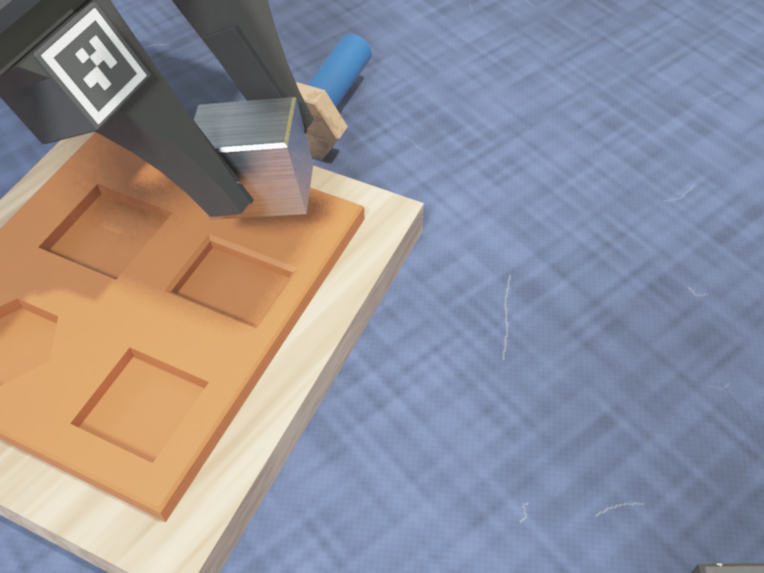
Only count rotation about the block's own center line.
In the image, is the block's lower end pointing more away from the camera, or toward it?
Away

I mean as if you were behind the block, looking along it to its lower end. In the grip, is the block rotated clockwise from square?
No
